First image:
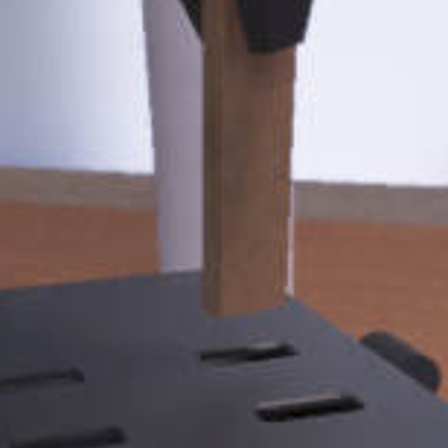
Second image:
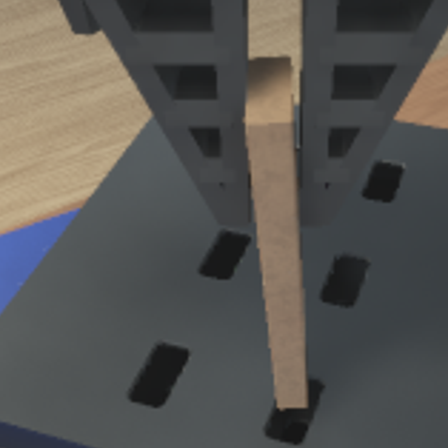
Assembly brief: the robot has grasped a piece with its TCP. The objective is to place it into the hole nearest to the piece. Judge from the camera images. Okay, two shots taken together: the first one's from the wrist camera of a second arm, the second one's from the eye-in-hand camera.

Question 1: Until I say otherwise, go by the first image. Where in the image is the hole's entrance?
(247, 354)

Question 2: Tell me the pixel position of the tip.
(244, 307)

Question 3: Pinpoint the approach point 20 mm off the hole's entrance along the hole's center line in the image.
(244, 238)

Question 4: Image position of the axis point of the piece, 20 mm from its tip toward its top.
(247, 186)

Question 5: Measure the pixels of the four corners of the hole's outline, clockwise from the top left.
(196, 353), (283, 342), (299, 354), (209, 366)

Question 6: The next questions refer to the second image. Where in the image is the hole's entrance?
(295, 406)

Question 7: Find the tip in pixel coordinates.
(292, 376)

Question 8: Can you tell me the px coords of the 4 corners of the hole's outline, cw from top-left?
(289, 371), (325, 380), (301, 444), (263, 434)

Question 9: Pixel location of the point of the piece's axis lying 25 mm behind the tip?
(284, 285)

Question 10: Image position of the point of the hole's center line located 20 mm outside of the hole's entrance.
(295, 340)

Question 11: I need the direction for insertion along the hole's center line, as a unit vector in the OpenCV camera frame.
[0.02, 0.61, 0.79]

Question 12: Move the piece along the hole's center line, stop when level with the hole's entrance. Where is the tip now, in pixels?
(292, 403)

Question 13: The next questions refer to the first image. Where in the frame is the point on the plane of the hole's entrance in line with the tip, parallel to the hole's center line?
(245, 355)

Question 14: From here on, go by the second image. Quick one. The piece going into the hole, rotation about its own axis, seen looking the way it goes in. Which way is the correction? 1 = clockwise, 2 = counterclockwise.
1

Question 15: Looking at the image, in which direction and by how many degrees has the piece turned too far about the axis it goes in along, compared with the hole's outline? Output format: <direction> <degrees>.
counterclockwise 19

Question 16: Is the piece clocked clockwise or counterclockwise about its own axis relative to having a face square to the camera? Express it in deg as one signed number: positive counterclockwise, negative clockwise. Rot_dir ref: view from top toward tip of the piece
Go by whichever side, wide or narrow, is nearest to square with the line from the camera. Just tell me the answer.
-3

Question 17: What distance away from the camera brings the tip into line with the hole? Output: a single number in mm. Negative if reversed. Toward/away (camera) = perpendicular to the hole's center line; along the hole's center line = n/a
-0.9

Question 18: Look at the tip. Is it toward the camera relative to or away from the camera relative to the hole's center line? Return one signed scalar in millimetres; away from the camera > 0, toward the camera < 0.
0.9

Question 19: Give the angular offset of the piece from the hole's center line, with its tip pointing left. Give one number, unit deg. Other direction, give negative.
-3

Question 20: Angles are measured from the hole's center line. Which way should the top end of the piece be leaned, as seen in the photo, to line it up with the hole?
Right

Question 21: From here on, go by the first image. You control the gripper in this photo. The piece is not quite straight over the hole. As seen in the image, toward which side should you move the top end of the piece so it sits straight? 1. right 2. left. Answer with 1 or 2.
2

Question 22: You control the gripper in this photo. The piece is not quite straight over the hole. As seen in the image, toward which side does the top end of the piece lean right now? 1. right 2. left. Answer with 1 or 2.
1
